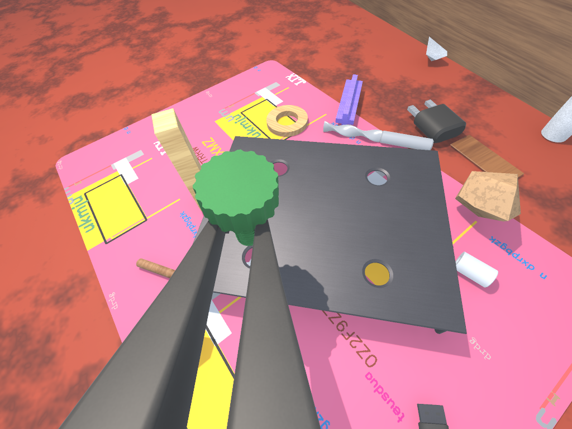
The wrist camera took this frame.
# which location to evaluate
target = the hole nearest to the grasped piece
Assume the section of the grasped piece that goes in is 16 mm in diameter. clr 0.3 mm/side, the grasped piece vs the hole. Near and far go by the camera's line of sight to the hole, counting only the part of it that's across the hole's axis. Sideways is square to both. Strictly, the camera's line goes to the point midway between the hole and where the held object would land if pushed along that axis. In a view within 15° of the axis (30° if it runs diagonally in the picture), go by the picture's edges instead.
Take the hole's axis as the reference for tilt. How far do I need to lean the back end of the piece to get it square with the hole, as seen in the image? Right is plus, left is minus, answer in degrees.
-3°
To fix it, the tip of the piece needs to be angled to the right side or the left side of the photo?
It needs to be angled to the right side.
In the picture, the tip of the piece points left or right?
left
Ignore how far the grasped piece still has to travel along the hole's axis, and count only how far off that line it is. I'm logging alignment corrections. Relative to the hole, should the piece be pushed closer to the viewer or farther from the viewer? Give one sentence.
It should be pushed farther from the viewer.
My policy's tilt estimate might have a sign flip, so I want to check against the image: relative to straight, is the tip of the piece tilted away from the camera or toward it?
The tip is tilted away from the camera.
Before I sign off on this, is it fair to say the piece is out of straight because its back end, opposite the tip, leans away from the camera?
No
